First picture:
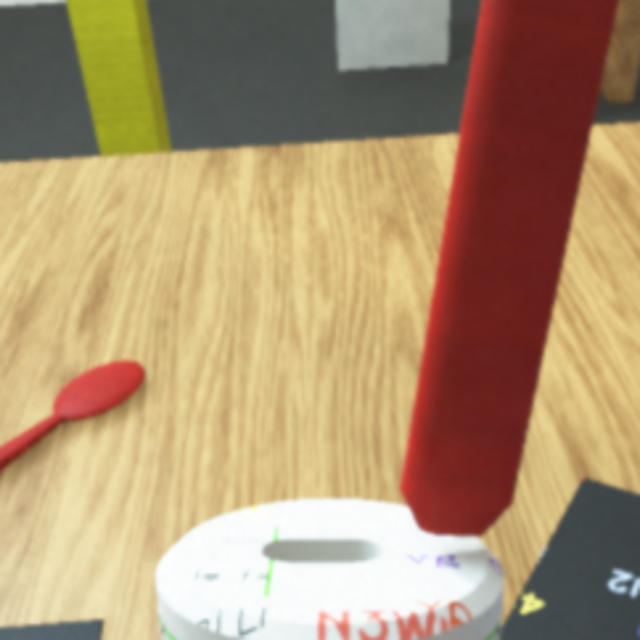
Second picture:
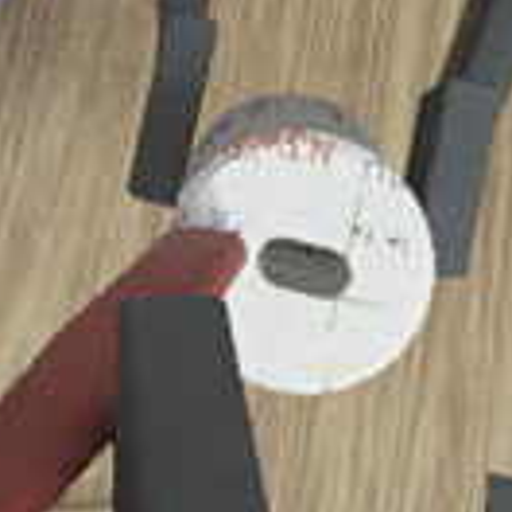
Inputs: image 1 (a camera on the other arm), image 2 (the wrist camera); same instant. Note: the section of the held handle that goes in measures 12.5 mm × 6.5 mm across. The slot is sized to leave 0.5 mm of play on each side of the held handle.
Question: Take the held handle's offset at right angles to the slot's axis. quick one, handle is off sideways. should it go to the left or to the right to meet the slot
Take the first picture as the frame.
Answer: to the left

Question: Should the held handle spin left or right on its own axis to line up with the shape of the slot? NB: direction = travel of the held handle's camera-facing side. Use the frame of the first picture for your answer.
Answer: left

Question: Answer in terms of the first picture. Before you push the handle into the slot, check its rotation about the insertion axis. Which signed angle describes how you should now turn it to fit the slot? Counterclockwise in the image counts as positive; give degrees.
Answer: -13°

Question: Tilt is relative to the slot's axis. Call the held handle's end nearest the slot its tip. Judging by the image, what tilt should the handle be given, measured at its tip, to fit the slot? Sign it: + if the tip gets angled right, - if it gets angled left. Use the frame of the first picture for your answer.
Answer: 8°

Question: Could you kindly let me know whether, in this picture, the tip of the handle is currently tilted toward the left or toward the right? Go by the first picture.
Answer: The tip is tilted toward the left.
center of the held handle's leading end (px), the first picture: (449, 530)
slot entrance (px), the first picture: (322, 550)
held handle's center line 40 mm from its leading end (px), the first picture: (526, 130)
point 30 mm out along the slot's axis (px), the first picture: (321, 263)
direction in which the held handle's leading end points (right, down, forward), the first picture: [-0.14, 0.94, 0.30]
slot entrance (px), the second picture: (303, 268)
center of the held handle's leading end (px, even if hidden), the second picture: (208, 245)
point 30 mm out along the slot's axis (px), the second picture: (314, 328)
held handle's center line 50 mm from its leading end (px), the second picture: (127, 337)
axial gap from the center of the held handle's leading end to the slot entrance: 2.4 mm
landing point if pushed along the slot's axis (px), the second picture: (209, 241)
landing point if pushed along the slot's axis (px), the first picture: (448, 551)
